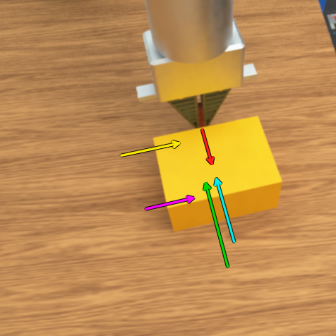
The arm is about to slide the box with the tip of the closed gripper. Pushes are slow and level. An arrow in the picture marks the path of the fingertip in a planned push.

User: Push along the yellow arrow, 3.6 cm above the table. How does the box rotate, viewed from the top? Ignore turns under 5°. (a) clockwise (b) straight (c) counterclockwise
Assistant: a
